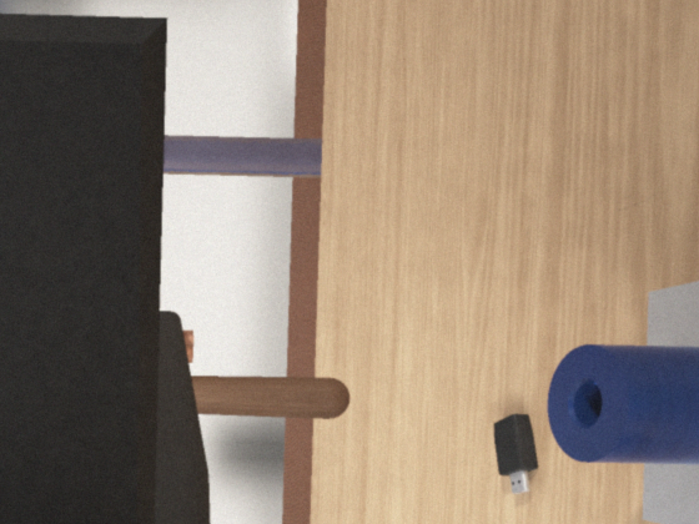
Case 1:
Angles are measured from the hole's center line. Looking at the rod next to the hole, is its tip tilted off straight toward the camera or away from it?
Its tip is tilted off toward the camera.
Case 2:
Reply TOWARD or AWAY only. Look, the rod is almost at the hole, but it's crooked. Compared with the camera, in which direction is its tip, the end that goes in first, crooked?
TOWARD
